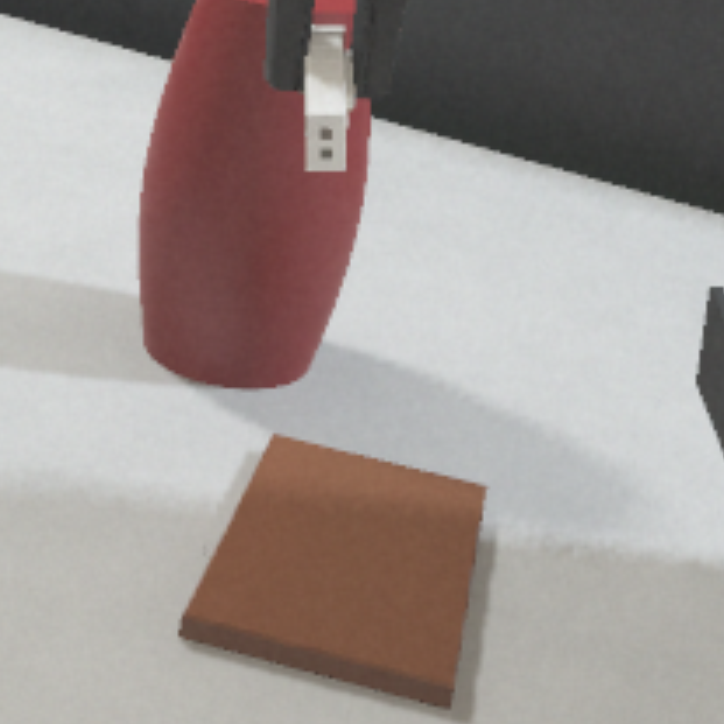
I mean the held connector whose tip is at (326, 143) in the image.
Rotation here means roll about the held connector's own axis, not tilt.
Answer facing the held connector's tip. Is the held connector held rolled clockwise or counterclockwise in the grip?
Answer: counterclockwise
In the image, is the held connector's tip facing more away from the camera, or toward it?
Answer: toward
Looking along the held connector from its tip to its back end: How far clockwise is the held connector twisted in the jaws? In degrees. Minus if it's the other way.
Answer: -8.3
